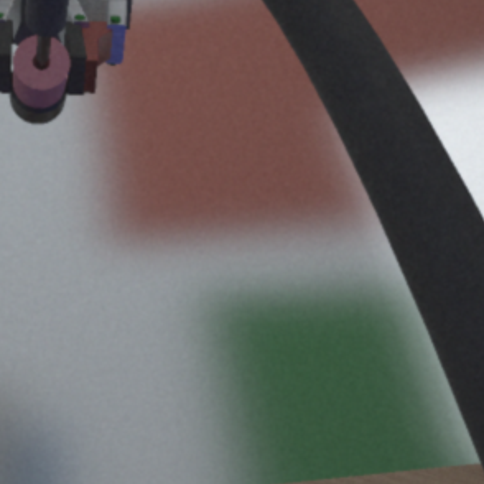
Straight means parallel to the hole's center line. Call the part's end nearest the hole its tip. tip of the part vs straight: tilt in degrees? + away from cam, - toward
-6°
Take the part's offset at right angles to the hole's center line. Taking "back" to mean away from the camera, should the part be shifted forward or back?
back
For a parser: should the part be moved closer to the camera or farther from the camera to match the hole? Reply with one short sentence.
It should be moved farther from the camera.
